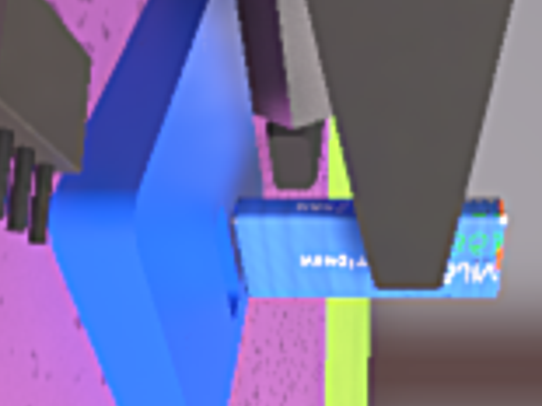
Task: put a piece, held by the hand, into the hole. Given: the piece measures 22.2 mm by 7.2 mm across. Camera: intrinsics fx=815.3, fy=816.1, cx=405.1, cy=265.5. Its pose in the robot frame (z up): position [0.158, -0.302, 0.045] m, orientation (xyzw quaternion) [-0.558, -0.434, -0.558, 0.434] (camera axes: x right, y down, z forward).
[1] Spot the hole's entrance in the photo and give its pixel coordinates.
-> (228, 264)
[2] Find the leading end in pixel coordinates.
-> (241, 249)
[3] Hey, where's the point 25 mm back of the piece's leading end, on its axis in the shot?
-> (367, 249)
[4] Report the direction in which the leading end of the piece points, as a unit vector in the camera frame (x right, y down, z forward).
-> [-1.00, 0.00, 0.00]
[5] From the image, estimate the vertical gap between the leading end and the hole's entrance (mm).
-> 1.8
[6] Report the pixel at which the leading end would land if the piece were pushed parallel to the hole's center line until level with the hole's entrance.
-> (232, 249)
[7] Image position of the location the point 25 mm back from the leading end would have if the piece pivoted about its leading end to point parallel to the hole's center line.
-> (367, 249)
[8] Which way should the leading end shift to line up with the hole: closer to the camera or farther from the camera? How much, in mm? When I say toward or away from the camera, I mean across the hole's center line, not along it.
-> Unclear from this view: probably between 13.0 mm closer and 0.0 mm. A closer look or another angle would help.
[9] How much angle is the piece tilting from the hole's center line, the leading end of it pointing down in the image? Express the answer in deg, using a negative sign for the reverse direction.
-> 0
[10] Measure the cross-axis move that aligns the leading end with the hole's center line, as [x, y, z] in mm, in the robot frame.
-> [2.1, -4.4, 0.0]
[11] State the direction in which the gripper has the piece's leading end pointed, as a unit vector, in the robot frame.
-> [0.00, 0.00, -1.00]
